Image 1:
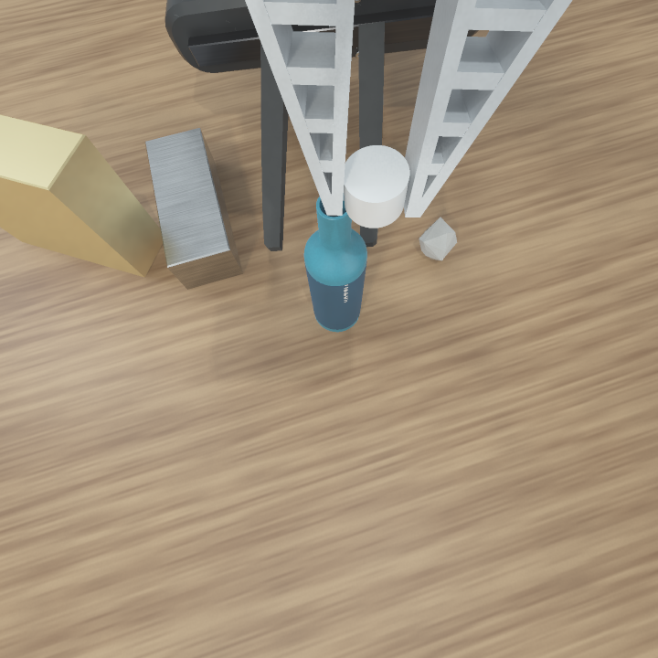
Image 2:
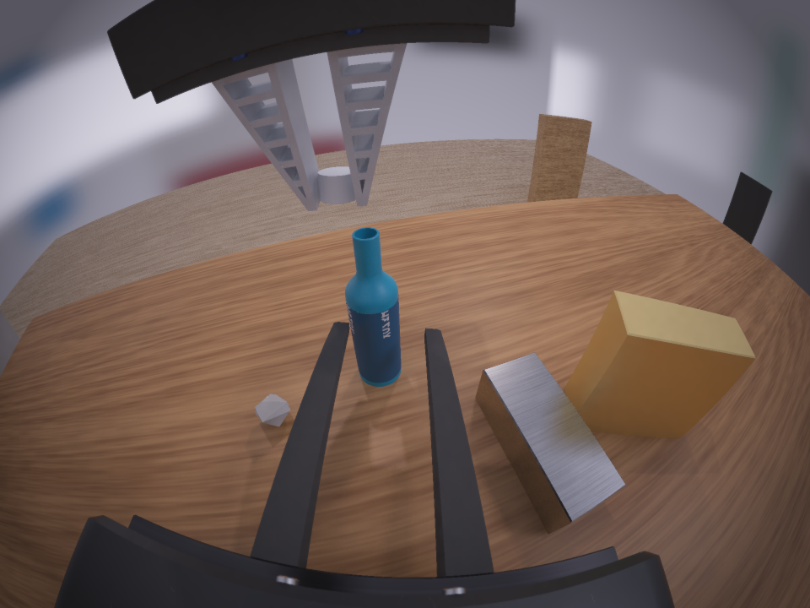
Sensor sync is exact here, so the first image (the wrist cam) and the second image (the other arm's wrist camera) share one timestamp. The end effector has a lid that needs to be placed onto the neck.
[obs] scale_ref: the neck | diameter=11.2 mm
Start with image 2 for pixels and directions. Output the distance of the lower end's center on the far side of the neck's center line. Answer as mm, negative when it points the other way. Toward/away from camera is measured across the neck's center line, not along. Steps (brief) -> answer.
Image 2: lower end at (338, 198), neck at (365, 233)
Image 1: lower end at (374, 202), neck at (334, 204)
Let g be the gap along the axis, d the offset away from image 2's camera, and s the offset to the right in image 2
s ≈ -9.2 mm
In image 2 it looks 15.6 mm out along the axis: 0.88 g + 0.47 d + 0.02 s = 15.6
In image 1 it looks 0.2 mm out along the axis: 0.61 g - 0.78 d - 0.12 s = 0.2
Solving: g = 12.2 mm, d = 10.7 mm
Final answer: 10.7

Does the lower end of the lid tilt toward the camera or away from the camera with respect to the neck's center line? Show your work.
Lower end at (338, 198)
10 mm back along its center line: (337, 174)
If it were straight, that would be at (336, 175)
The difference has a component of 0.4 px away from the camera
At about 0.74 px/mm, that's 0.4 / 0.74 = 0.5 mm
Its top leans asin(0.5 / 10) = 3° that way, so its lower end points toward the camera
Final answer: toward

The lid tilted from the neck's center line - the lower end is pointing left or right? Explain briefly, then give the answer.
Lower end at (338, 198)
10 mm back along its center line: (337, 174)
If it were straight, that would be at (336, 175)
The difference has a component of 1.7 px right
At about 2.52 px/mm, that's 1.7 / 2.52 = 0.7 mm
Its top leans asin(0.7 / 10) = 4° that way, so its lower end points left
Final answer: left
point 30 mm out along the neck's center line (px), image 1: (331, 120)
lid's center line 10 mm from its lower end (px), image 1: (375, 177)
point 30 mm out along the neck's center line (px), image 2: (359, 161)
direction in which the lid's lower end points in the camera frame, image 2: [-0.03, 0.81, 0.59]
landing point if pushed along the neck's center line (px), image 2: (342, 224)
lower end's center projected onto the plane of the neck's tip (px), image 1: (370, 228)

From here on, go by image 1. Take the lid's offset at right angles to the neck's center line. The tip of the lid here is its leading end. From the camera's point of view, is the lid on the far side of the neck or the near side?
The near side

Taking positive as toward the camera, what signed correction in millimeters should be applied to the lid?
-8.3 mm

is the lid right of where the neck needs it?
yes

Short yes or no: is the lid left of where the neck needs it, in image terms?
No
